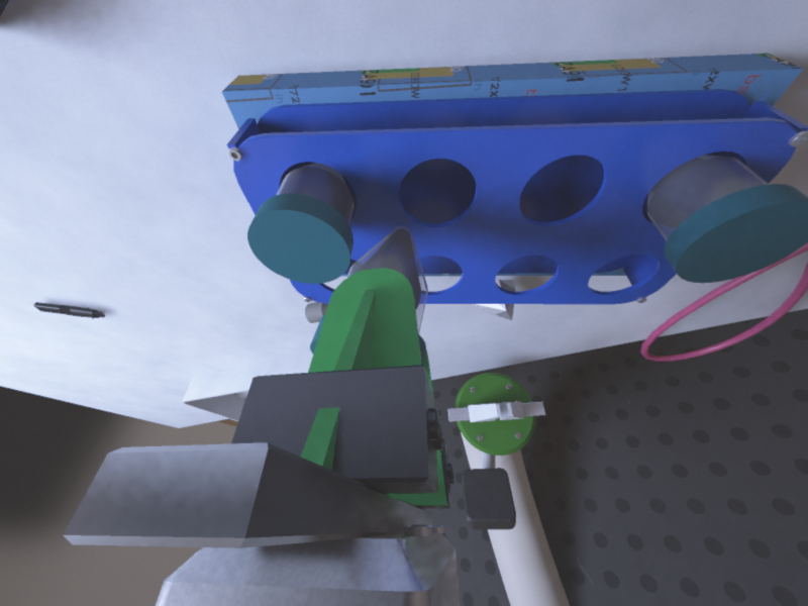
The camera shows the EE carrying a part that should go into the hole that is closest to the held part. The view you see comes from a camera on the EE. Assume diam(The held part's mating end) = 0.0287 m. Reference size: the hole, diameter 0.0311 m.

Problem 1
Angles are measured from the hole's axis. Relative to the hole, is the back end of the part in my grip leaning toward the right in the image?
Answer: No
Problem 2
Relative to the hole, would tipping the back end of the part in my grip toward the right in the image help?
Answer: Yes
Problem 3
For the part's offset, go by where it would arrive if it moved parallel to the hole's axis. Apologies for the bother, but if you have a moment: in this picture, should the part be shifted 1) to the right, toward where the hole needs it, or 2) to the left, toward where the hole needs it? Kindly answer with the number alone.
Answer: 1
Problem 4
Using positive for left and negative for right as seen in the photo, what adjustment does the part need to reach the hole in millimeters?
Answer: -13.5 mm
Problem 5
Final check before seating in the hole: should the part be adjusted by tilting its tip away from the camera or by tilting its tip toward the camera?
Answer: It should be adjusted by tilting its tip 5° away from the camera.
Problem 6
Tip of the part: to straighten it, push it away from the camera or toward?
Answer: Away
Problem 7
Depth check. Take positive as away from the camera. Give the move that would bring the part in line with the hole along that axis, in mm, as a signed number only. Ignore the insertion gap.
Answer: -7.8
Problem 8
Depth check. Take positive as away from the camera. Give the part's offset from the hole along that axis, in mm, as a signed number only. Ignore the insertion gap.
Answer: +7.8
